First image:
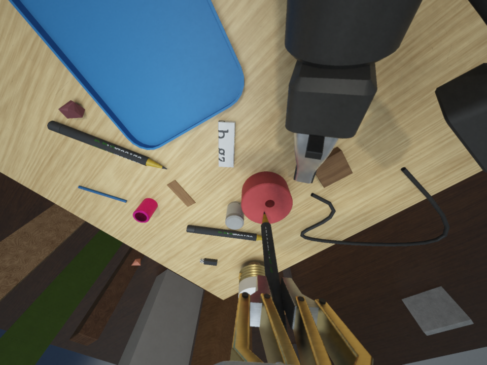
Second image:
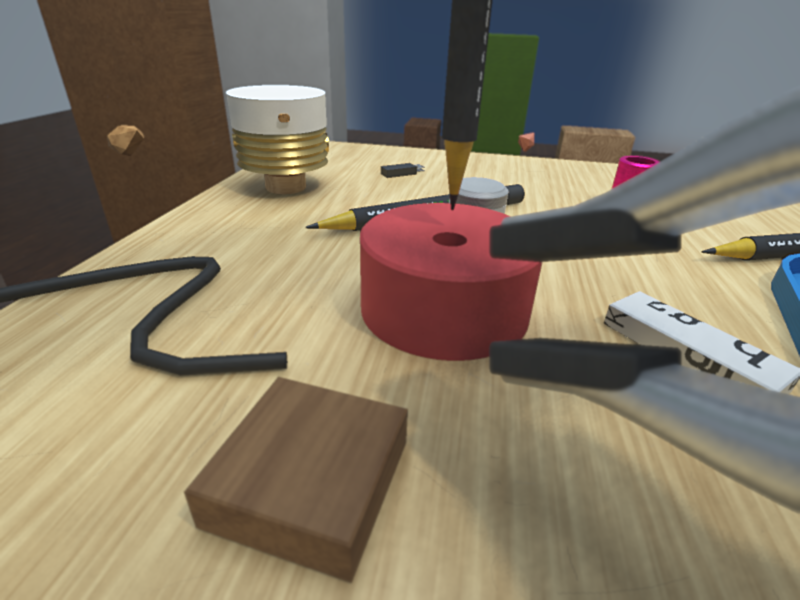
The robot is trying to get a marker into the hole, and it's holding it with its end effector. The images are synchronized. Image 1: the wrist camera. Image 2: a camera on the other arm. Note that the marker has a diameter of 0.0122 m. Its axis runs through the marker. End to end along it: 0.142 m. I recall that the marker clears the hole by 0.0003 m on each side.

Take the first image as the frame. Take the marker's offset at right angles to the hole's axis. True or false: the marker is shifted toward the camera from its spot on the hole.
False
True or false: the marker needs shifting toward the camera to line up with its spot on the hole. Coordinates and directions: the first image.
True
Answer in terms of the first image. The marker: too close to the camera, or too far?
Too far
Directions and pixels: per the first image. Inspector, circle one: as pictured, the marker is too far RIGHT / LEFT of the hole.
Left
